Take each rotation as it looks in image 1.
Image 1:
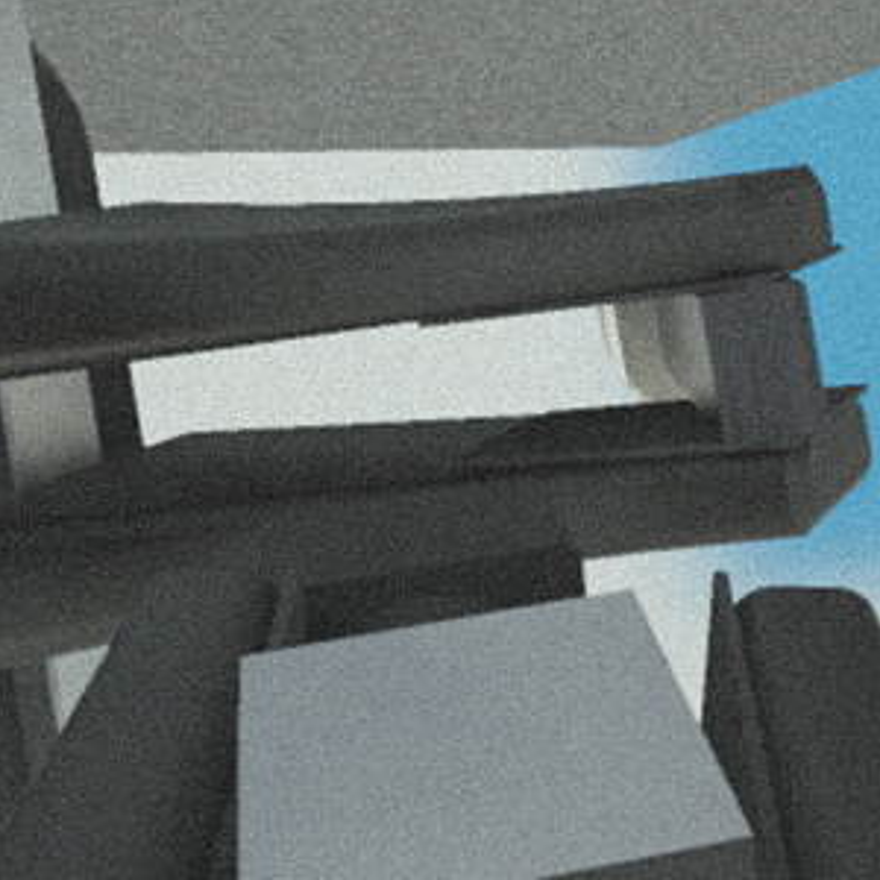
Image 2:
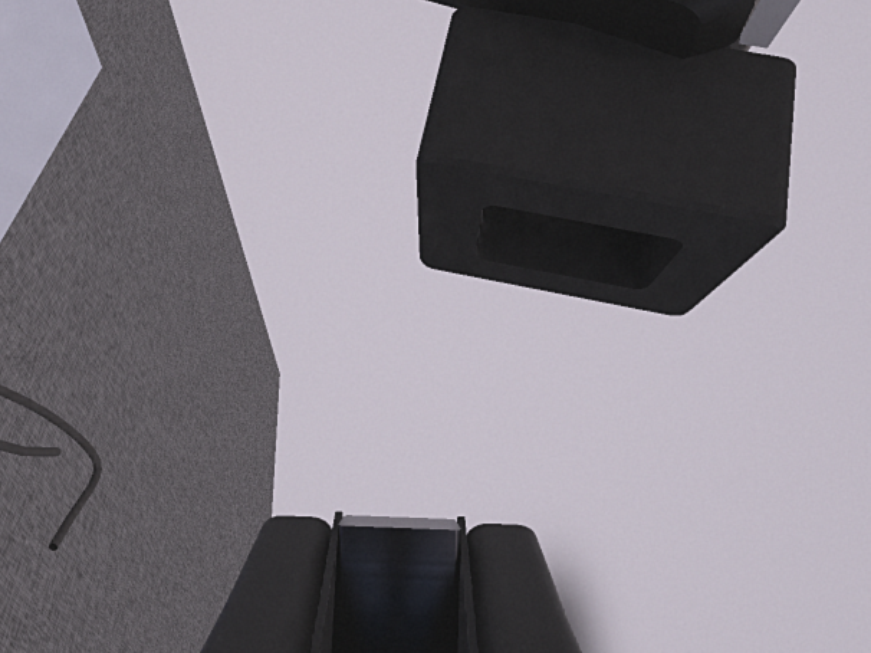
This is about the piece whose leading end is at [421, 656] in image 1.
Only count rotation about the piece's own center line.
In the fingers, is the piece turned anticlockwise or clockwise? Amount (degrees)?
anticlockwise, 8°
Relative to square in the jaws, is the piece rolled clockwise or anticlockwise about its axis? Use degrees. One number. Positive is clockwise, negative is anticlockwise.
-8
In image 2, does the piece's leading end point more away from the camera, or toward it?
toward
